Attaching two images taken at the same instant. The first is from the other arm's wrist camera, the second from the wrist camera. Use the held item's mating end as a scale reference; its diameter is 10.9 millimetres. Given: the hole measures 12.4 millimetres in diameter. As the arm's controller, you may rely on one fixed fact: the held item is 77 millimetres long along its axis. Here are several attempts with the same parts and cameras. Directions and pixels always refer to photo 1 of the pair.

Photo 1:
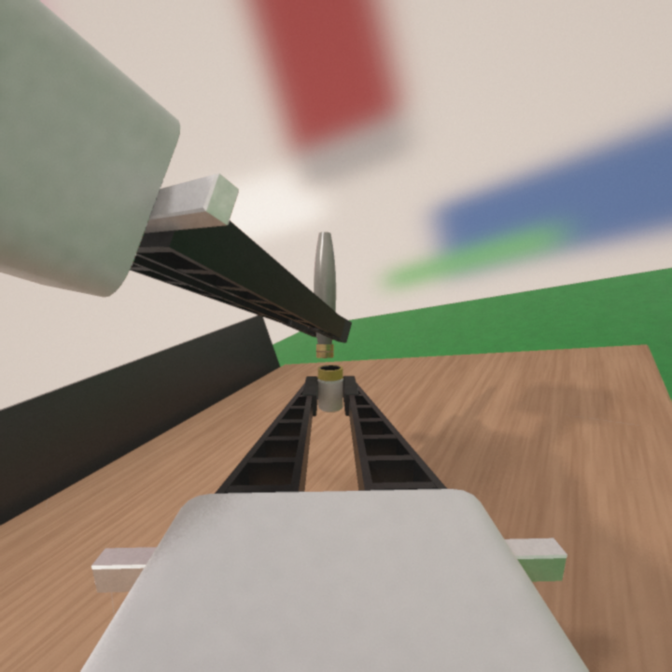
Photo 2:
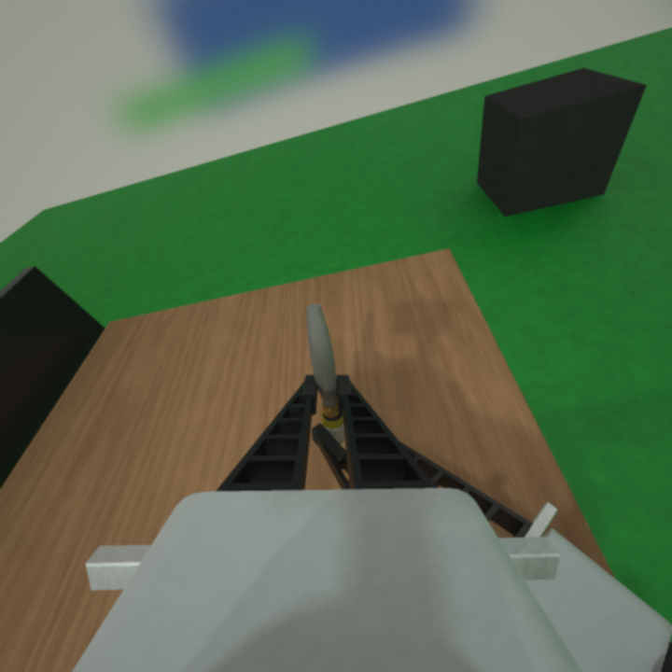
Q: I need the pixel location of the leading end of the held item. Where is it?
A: (324, 357)

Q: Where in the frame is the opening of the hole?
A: (330, 367)

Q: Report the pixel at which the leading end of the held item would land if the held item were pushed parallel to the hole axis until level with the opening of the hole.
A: (325, 369)

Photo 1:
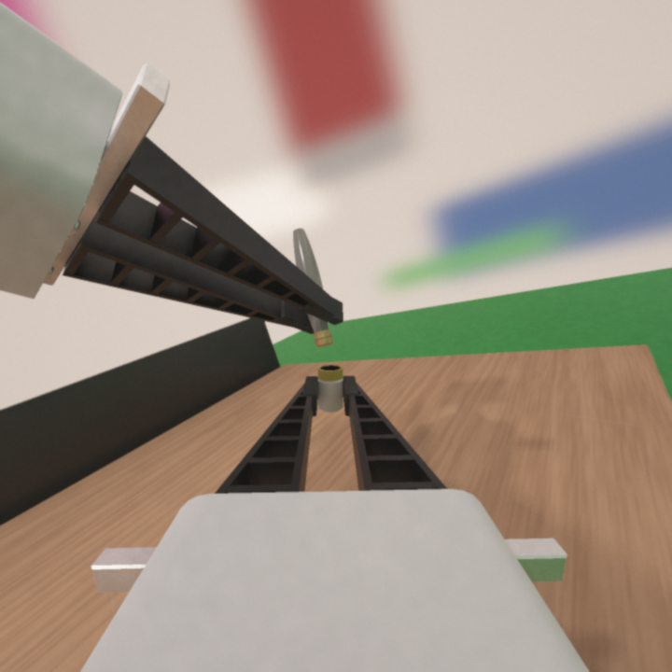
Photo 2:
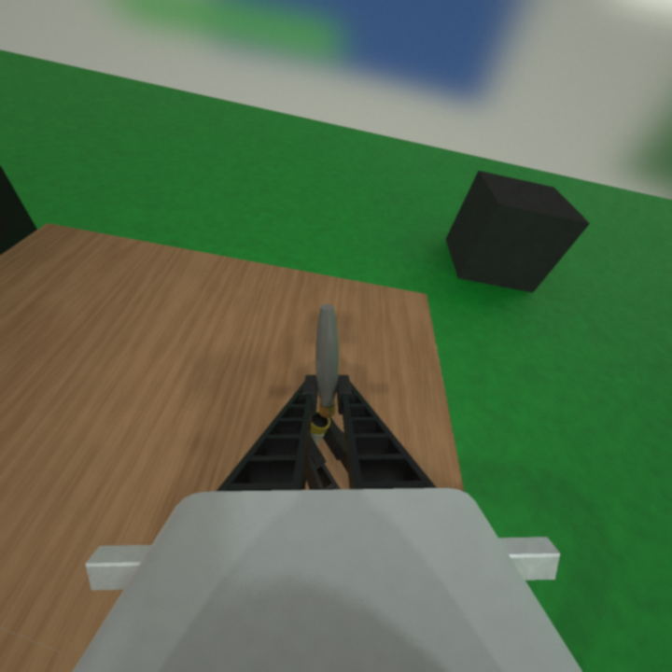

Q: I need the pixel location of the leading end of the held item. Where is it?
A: (324, 345)

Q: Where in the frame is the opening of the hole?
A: (330, 367)

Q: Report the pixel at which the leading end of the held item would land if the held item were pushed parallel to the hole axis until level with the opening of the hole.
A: (325, 369)

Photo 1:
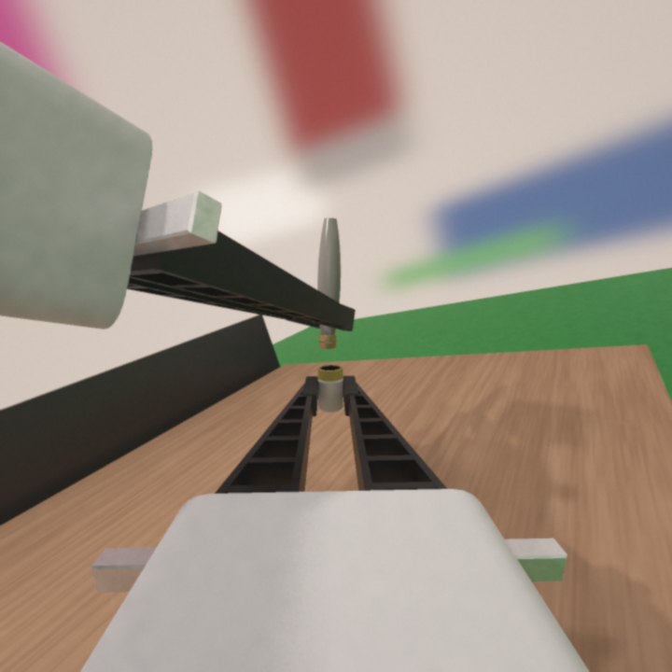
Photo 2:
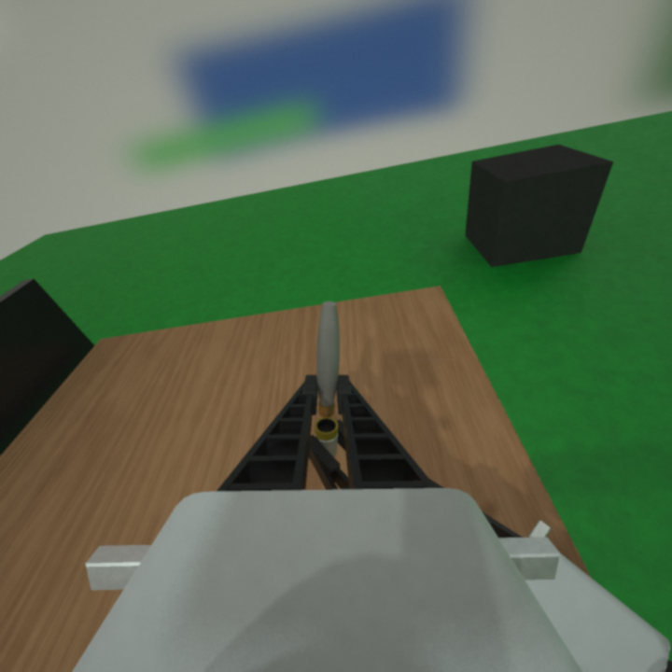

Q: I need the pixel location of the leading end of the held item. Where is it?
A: (327, 347)

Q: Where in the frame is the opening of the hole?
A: (330, 367)

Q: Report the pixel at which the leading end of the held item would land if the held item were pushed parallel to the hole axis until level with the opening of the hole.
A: (327, 368)

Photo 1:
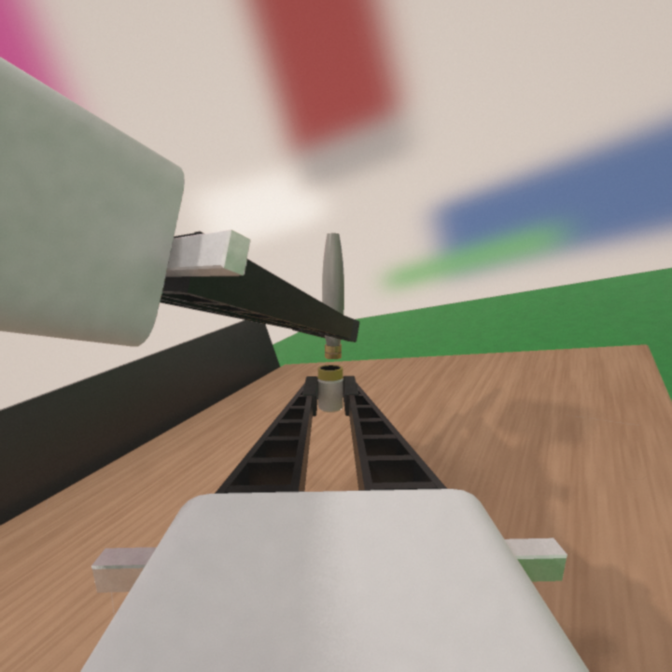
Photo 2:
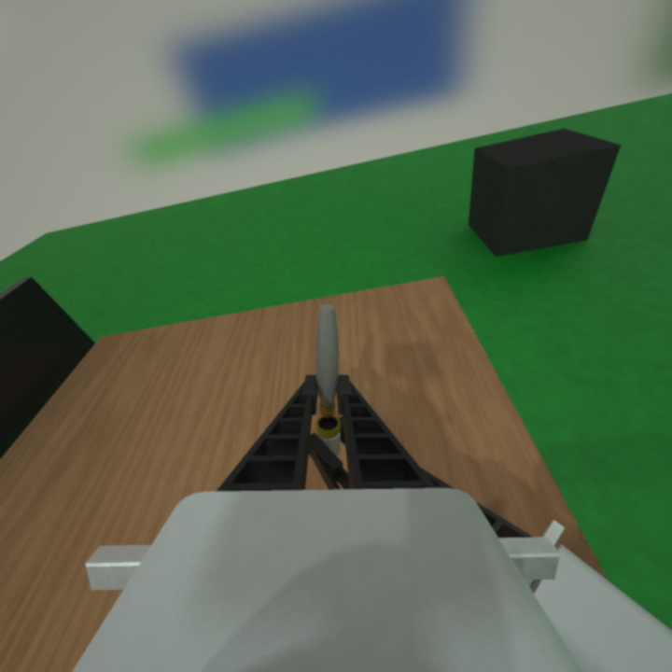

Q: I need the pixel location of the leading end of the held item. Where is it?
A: (333, 357)

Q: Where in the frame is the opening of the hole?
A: (330, 367)

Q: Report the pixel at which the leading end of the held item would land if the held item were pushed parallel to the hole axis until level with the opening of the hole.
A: (333, 366)
